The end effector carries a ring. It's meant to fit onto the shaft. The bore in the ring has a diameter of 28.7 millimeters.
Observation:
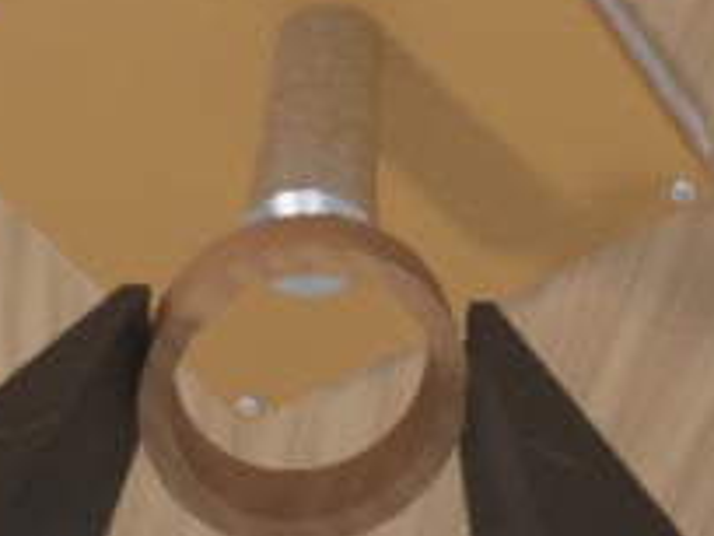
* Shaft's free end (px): [307, 255]
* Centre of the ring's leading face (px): [302, 356]
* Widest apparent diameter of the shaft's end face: 110 px
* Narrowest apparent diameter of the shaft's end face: 83 px
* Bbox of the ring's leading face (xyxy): [144, 211, 454, 494]
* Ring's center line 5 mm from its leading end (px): [305, 381]
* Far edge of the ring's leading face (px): [294, 495]
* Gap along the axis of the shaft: 30 mm
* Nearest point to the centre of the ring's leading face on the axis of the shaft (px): [289, 435]
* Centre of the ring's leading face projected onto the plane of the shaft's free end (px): [318, 182]

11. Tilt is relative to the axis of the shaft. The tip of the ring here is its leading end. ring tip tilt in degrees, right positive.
-6

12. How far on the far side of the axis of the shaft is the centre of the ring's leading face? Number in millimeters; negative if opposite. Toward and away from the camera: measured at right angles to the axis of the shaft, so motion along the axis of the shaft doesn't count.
-13

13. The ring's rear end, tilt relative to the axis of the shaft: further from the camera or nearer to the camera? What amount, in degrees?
17 deg nearer

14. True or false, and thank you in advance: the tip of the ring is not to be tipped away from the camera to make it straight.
True
